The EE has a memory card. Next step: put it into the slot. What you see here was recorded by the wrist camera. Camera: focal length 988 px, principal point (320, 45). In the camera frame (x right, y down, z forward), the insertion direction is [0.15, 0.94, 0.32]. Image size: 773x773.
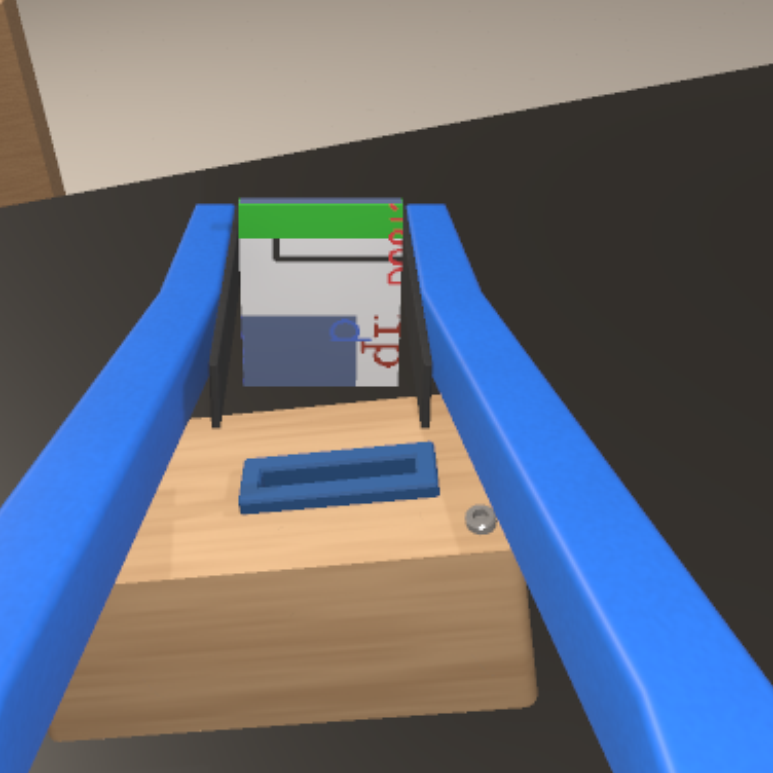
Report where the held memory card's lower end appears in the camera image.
(320, 383)

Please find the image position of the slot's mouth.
(337, 470)

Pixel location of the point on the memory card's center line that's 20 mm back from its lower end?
(320, 272)

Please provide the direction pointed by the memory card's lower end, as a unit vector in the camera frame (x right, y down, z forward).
[0.00, 0.94, 0.33]

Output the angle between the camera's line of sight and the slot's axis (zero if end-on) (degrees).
48

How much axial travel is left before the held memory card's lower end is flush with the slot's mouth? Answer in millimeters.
17.1 mm

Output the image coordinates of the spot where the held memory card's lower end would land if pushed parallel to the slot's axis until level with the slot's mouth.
(336, 470)

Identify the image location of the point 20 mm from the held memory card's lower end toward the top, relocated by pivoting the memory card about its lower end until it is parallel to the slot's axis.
(301, 273)

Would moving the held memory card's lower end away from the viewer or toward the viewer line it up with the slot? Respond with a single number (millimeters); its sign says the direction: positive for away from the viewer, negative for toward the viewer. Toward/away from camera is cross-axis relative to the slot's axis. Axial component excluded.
-0.1

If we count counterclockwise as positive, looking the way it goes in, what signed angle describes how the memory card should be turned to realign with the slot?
-2°

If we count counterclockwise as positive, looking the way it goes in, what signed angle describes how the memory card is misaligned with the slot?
2°

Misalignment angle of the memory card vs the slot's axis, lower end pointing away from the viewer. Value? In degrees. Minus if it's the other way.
1

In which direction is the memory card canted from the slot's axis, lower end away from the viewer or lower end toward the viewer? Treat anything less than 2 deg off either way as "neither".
neither

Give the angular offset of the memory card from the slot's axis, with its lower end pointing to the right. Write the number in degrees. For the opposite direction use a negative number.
-8

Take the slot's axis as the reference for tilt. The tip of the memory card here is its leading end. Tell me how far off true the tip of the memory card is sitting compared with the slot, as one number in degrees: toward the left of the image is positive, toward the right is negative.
8°

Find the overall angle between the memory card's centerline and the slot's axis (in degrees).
8
